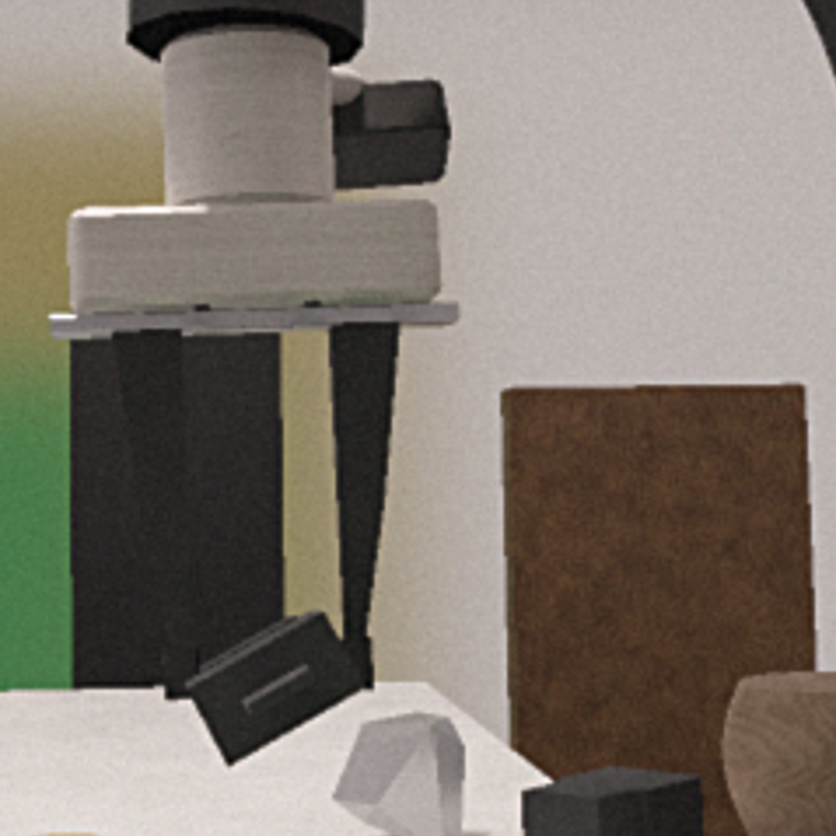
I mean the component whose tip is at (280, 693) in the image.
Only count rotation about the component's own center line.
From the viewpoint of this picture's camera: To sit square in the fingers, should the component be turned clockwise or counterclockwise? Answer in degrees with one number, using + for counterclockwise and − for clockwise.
-27
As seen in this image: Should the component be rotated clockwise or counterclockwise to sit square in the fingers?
Clockwise
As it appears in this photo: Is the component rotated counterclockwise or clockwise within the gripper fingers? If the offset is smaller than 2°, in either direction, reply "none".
Counterclockwise
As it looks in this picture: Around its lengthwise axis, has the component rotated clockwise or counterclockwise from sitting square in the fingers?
Counterclockwise
